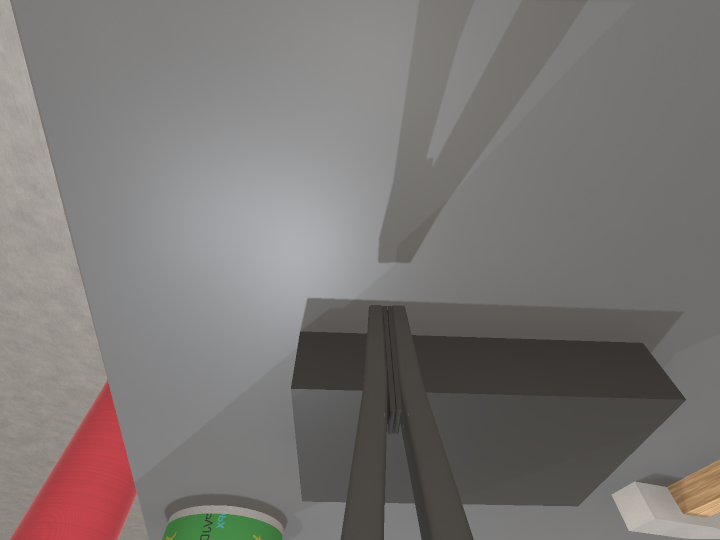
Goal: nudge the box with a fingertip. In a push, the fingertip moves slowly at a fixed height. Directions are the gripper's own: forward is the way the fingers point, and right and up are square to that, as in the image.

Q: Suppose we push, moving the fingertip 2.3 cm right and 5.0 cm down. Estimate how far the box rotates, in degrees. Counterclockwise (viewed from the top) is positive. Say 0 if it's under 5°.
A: 0
